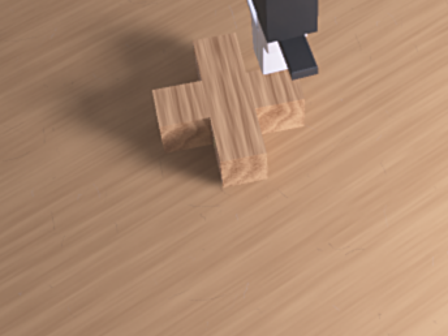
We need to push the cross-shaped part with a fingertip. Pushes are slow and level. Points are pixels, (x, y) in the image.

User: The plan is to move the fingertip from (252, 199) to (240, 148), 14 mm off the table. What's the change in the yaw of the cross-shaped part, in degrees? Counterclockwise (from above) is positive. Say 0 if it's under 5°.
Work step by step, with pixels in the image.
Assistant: In the image, it goes mostly up.
The center of mass is at (229, 108).
The push's line passes through the center of mass.
Pushing up, through the center of mass, slides it with almost no turn.
Answer: 0
